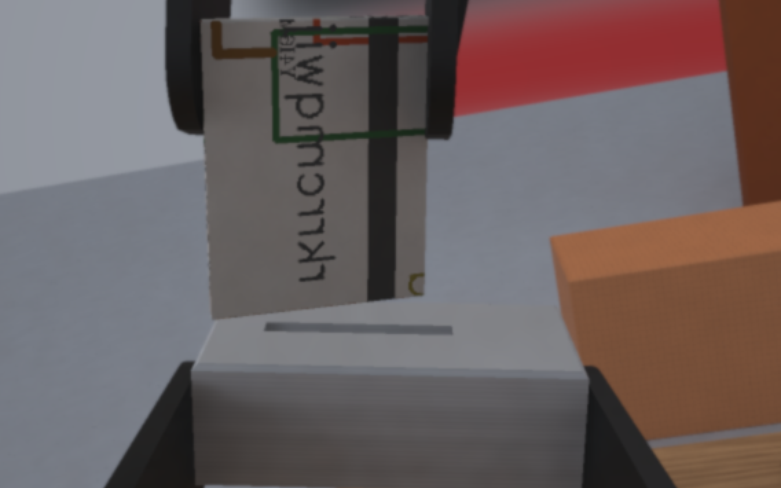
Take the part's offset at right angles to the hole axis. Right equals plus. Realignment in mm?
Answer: 5 mm
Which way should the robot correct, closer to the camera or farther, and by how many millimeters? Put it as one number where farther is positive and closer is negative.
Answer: +14 mm
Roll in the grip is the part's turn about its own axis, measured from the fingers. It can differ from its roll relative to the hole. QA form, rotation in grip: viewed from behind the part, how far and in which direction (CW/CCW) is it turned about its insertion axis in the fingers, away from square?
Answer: 17° CCW
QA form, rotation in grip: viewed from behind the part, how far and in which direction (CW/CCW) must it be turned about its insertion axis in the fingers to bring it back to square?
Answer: 17° CW
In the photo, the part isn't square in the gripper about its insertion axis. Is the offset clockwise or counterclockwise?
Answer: Counterclockwise
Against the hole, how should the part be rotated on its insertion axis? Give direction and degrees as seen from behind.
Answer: Clockwise 17°
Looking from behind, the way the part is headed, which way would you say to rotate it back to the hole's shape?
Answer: Clockwise.
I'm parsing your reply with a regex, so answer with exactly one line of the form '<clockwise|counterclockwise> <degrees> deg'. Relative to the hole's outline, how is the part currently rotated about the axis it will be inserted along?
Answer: counterclockwise 17 deg
